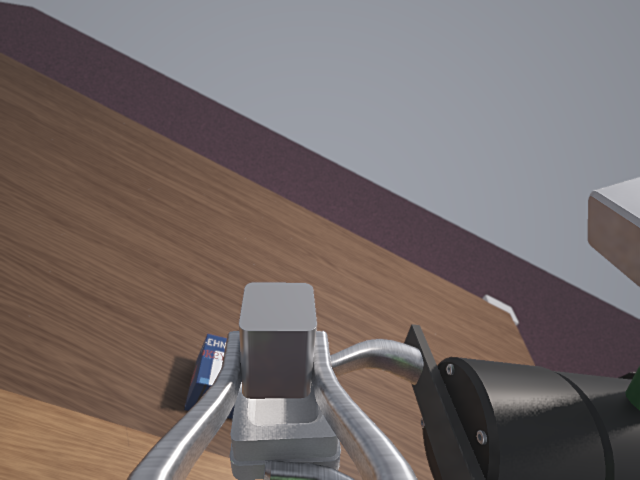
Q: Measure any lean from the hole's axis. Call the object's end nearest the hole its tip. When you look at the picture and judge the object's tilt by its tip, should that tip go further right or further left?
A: The tip should go further right.
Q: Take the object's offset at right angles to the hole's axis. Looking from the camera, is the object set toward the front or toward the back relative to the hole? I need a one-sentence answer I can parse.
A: It is set toward the front.
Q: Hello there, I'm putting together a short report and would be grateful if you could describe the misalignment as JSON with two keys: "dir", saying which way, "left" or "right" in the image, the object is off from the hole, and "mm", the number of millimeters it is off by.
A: {"dir": "left", "mm": 3.2}
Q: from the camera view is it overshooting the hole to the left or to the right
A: to the left
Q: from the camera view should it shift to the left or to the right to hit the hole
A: to the right
